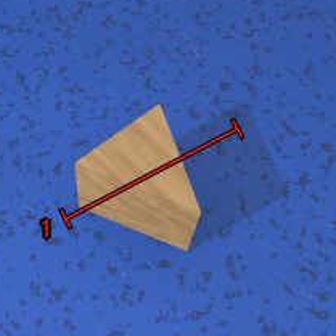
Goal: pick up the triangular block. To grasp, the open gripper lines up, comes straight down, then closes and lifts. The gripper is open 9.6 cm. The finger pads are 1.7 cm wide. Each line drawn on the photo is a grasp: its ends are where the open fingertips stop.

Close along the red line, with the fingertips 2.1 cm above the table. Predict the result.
It's held firmly, and lifts cleanly.
